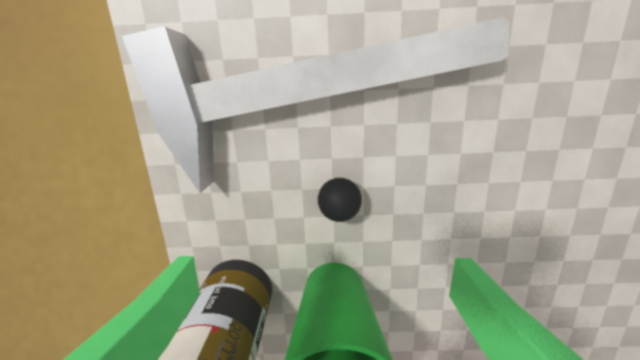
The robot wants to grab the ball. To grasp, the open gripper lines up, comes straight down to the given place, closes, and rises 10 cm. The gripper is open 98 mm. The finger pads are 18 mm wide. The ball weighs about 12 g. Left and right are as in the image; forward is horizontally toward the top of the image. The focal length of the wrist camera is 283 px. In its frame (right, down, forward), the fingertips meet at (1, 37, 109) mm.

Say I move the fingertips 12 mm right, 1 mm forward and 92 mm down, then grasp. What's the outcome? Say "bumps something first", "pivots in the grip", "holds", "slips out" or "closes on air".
slips out
